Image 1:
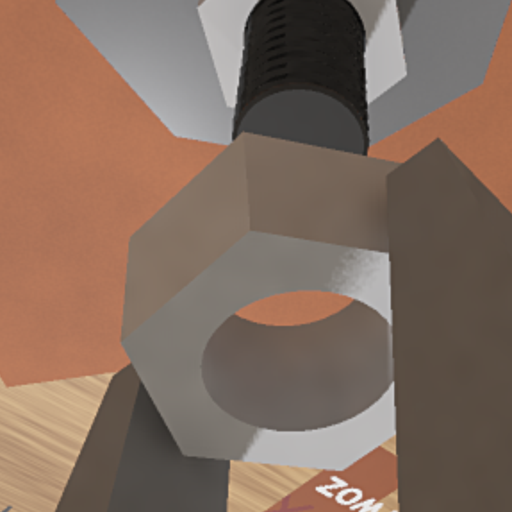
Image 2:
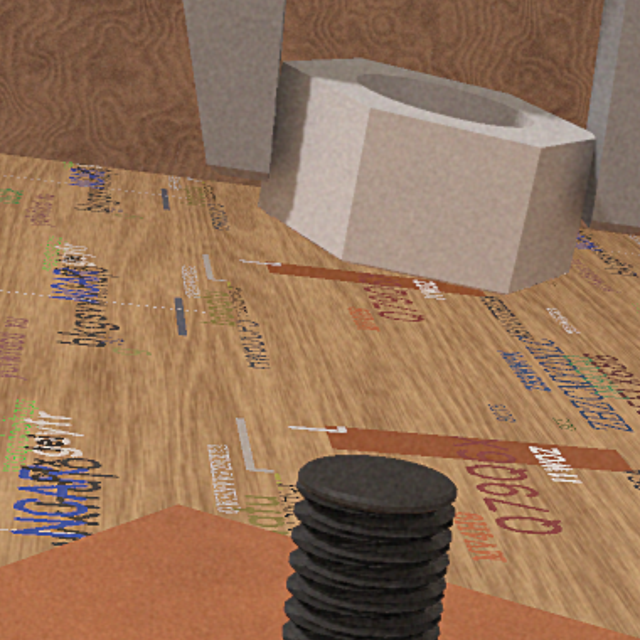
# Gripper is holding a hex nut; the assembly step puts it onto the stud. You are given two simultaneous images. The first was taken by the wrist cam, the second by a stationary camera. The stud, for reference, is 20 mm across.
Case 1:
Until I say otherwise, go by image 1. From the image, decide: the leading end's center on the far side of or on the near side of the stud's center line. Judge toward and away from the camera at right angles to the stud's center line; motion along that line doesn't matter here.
Near side

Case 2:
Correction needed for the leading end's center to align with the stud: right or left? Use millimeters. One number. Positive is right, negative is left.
0.7

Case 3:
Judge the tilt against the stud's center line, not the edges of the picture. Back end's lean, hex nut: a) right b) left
a

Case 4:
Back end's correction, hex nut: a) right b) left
b
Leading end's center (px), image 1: [289, 261]
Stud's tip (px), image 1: [300, 146]
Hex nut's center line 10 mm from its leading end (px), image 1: [296, 319]
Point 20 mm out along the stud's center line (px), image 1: [296, 233]
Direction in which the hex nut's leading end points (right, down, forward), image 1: [-0.12, -0.66, 0.75]
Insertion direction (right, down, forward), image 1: [-0.01, -0.66, 0.75]
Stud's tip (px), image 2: [379, 477]
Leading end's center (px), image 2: [416, 242]
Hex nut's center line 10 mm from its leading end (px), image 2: [433, 160]
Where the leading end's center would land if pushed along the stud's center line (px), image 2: [389, 472]
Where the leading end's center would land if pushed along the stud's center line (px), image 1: [296, 131]
